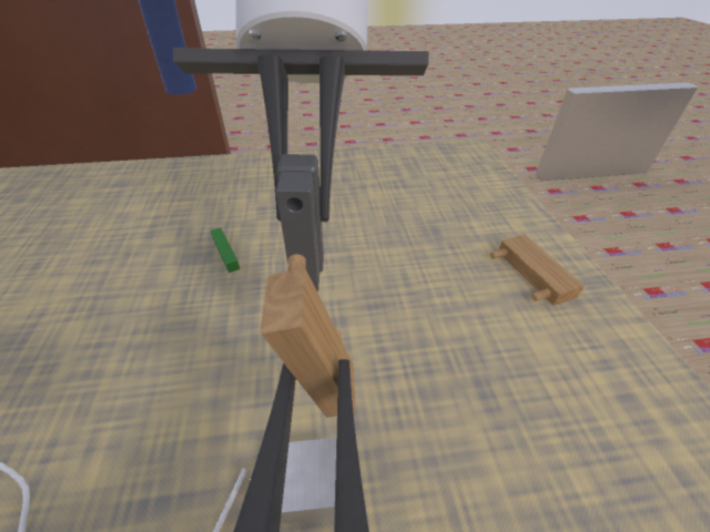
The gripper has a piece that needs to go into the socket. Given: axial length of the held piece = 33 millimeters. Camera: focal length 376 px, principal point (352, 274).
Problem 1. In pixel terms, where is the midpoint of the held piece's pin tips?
(317, 299)

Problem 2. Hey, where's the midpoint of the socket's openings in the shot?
(300, 248)

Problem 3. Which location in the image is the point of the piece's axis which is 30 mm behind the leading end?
(316, 373)

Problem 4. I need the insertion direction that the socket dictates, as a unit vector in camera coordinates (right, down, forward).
[-0.01, -0.73, 0.68]

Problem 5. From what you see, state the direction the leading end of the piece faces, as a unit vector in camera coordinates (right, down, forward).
[-0.05, -0.73, 0.68]

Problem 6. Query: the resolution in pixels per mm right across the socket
2.4

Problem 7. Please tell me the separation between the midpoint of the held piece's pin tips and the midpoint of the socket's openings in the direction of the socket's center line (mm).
26 mm

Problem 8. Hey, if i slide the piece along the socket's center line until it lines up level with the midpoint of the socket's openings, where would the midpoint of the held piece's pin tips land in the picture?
(321, 251)

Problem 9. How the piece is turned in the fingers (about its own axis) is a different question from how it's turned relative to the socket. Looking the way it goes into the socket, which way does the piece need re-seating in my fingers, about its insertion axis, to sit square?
Clockwise

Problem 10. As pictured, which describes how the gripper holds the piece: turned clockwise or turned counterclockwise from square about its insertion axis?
It's held turned counterclockwise from square.

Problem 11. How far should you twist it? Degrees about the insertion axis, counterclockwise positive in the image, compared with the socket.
-14.9

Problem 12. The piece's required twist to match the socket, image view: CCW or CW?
CW

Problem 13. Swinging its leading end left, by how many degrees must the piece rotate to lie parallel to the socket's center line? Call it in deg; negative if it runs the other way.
-2.1

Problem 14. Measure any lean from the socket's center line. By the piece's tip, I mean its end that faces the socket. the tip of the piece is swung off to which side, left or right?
left

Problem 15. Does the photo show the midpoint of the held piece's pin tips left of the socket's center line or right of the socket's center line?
Right

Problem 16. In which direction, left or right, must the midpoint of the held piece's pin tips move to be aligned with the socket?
Left
